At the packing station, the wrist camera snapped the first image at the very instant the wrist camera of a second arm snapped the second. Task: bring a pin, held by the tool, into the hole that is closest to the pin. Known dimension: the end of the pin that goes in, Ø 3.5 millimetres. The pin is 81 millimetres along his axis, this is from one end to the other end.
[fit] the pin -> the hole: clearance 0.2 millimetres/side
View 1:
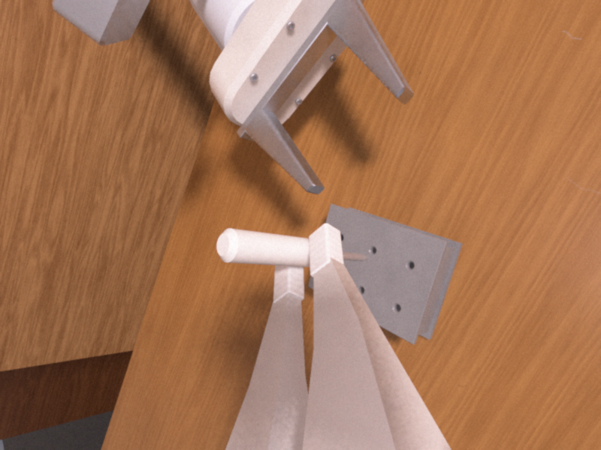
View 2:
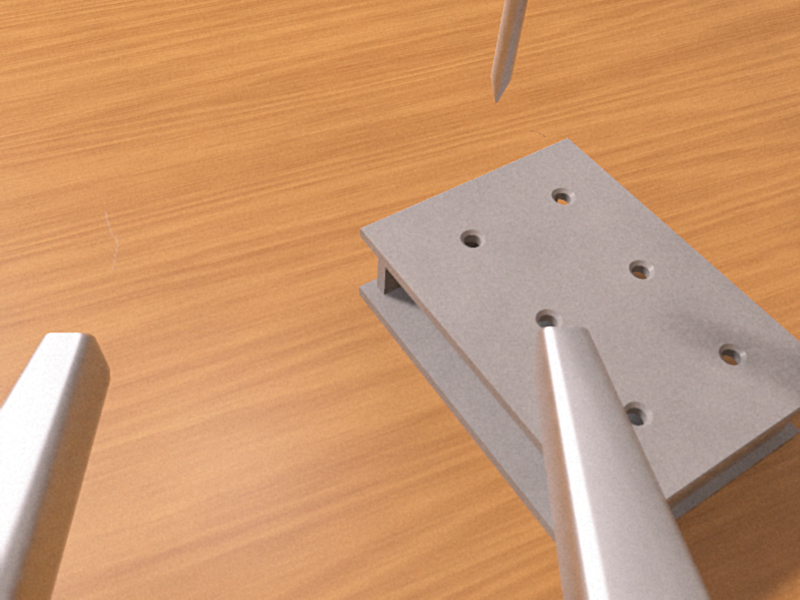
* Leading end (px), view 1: [368, 258]
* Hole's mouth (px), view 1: [410, 265]
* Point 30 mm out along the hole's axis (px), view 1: [380, 265]
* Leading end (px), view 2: [496, 101]
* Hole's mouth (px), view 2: [472, 238]
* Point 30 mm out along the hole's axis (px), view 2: [492, 126]
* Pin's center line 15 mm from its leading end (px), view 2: [511, 27]
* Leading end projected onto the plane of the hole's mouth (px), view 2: [470, 251]
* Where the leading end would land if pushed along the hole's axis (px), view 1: [407, 259]
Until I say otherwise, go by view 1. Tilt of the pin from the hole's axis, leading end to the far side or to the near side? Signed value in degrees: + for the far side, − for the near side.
-2
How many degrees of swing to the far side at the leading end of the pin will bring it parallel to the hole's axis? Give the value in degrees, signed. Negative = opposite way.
+2
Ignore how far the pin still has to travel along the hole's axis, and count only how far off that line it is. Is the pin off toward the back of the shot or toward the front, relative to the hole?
Toward the back
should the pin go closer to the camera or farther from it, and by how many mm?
closer to the camera, 1.6 mm
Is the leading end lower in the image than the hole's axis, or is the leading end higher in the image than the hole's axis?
Higher
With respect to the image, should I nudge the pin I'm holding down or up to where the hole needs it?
down
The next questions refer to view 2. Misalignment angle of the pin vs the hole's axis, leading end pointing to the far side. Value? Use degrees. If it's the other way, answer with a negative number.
+3
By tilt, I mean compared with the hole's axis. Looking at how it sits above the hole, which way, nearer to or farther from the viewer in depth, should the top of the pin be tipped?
Away from the viewer
